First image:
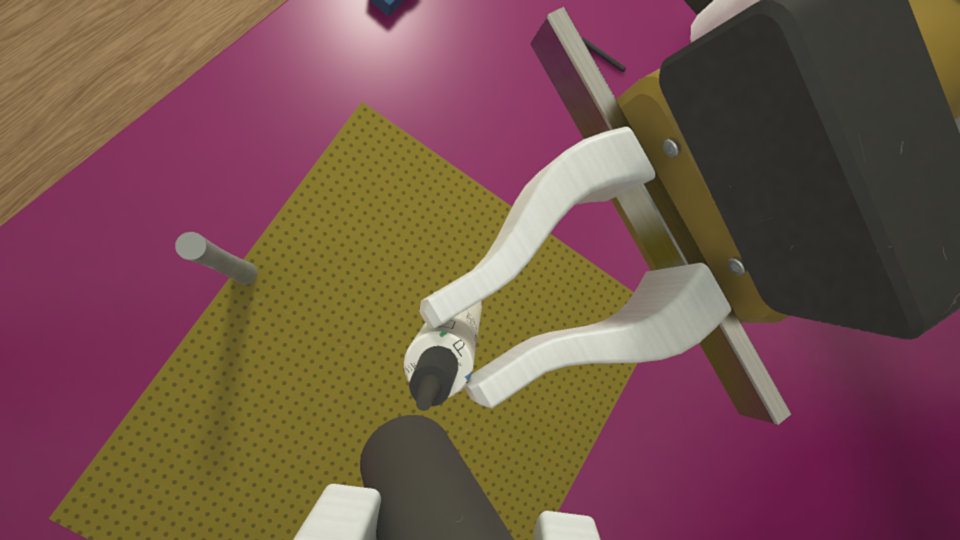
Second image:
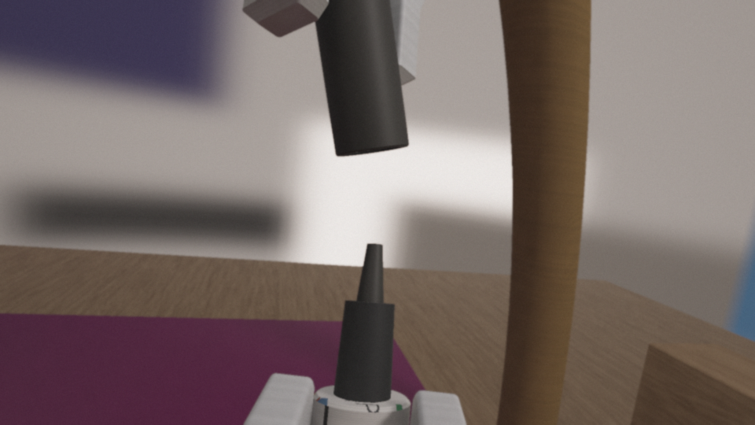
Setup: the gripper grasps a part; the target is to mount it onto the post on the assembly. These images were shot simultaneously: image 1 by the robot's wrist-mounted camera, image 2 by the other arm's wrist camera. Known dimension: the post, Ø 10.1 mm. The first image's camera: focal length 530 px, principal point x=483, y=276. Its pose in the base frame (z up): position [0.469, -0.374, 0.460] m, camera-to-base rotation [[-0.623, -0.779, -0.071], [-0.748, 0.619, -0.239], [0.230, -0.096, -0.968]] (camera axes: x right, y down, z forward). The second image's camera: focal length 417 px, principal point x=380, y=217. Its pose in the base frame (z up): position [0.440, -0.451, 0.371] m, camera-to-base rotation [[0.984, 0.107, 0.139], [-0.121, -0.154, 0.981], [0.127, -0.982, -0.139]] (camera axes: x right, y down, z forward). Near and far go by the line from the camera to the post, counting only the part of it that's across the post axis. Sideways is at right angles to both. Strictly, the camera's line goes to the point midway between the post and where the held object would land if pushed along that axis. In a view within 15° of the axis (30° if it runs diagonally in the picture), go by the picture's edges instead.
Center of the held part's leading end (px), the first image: x=406, y=458
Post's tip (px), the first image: x=423, y=403
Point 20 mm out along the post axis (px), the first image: x=406, y=447
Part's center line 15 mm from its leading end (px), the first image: x=428, y=510
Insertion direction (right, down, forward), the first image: [0.02, -0.11, 0.99]
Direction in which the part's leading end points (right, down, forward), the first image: [-0.34, -0.15, 0.93]
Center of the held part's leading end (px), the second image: x=372, y=151
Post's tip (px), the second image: x=374, y=244
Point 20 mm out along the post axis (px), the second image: x=383, y=142
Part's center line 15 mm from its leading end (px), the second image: x=361, y=74
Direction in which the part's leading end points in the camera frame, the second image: [0.14, 0.98, 0.11]
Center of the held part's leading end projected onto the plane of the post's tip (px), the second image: x=364, y=244
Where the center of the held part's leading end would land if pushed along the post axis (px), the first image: x=422, y=415

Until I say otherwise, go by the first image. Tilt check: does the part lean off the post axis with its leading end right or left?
Left

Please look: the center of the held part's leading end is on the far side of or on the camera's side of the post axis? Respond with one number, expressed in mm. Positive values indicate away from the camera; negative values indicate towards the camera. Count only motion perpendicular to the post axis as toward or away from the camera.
2.4

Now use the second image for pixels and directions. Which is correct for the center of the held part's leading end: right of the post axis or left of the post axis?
Left

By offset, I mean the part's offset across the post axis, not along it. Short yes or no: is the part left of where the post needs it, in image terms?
Yes

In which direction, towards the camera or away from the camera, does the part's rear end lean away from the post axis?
Towards
